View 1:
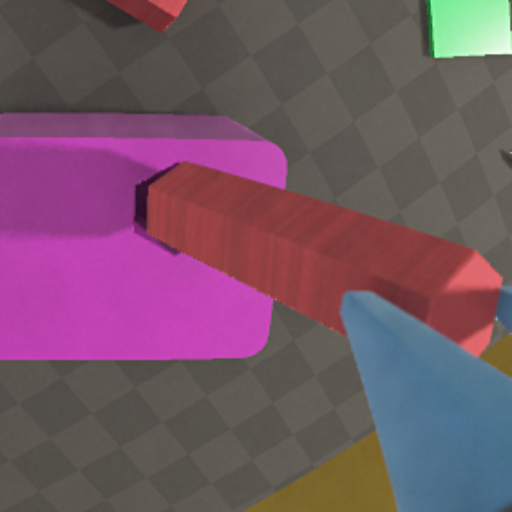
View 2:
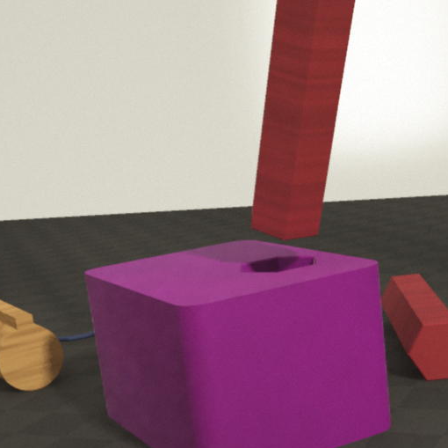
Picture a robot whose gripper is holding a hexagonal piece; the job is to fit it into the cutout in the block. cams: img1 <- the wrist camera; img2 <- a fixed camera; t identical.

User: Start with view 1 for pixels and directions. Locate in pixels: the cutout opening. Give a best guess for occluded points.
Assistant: (176, 209)

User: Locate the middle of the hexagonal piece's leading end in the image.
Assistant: (181, 206)

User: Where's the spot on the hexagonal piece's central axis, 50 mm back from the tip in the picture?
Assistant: (298, 253)

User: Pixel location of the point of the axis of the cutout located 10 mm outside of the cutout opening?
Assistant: (181, 219)

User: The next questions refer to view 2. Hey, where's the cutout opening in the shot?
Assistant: (277, 263)

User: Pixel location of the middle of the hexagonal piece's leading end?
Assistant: (284, 224)

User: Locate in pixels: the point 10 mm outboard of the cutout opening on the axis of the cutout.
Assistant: (274, 235)

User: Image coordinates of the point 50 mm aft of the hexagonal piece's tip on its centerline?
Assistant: (303, 81)

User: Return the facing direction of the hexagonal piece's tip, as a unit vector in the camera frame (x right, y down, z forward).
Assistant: [-0.12, 0.84, 0.54]

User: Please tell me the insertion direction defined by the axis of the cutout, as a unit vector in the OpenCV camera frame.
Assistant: [0.11, 0.96, 0.26]

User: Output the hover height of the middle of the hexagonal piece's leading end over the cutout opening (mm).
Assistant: 13.1 mm

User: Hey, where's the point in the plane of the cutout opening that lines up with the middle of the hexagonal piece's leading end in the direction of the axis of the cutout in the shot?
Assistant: (288, 261)

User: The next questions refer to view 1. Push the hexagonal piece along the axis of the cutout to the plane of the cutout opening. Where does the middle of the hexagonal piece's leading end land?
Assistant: (174, 194)

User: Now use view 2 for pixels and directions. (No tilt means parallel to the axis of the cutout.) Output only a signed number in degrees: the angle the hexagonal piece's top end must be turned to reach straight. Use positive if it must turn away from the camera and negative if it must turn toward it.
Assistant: 18

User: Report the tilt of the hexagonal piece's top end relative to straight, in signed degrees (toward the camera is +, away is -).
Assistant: +18°

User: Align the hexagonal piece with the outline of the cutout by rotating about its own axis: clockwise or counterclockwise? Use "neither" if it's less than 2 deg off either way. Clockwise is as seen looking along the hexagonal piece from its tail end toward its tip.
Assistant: neither

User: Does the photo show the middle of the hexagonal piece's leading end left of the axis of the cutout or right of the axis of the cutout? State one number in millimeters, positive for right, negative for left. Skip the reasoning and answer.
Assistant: 3.7

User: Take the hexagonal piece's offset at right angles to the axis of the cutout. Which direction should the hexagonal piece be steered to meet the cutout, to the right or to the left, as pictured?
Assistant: It should be steered to the left.

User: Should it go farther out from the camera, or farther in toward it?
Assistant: Farther in toward the camera, 3.0 mm.

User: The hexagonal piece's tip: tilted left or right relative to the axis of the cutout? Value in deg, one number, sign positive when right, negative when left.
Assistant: -13
